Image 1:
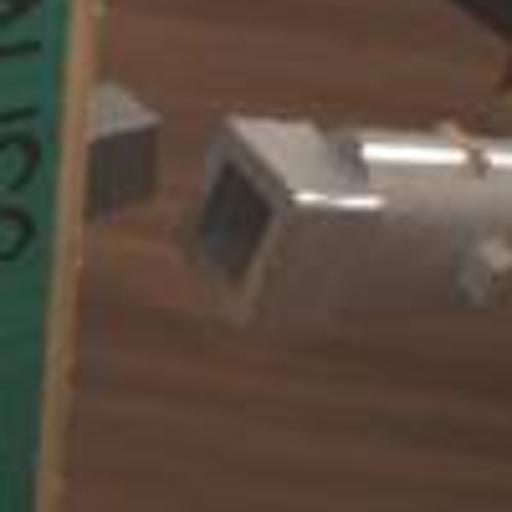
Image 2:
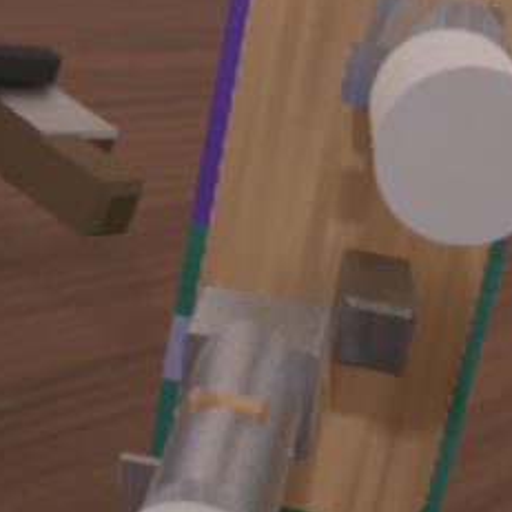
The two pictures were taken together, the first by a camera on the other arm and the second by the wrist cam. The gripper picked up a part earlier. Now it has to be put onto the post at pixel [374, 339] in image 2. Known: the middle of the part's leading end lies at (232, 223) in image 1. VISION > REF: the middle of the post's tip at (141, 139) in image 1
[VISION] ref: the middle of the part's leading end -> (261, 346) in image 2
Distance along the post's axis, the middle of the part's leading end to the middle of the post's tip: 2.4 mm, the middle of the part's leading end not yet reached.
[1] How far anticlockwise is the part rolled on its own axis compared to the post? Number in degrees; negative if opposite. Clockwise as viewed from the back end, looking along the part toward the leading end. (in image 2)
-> 5

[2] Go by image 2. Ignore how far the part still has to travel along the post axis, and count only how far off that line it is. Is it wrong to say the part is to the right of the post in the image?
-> Yes

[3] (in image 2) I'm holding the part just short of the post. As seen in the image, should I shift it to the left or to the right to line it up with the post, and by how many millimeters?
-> To the right, 13.2 mm

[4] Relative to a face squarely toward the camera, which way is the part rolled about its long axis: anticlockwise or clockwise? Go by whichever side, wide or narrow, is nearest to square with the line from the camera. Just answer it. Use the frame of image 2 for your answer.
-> Anticlockwise

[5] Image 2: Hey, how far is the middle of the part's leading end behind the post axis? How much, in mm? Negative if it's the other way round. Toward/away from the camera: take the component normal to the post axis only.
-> 0.7

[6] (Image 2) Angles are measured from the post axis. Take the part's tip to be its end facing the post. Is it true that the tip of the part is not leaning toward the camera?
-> No

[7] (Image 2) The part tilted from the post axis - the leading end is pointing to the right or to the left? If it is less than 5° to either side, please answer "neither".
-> Right

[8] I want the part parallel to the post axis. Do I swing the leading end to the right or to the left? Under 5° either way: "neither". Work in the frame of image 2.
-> Left

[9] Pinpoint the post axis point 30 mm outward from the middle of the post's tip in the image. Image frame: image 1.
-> (379, 86)

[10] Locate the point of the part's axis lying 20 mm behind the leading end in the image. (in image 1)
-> (393, 228)

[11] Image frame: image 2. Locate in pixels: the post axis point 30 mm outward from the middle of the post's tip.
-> (383, 457)

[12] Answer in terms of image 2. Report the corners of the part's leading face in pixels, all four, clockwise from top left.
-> (202, 283), (331, 304), (318, 408), (196, 386)

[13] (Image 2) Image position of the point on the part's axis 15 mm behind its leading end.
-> (238, 425)

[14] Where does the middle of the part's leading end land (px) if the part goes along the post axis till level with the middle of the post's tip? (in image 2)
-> (262, 339)

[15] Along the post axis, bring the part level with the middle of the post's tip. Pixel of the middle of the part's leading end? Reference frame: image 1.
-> (211, 228)
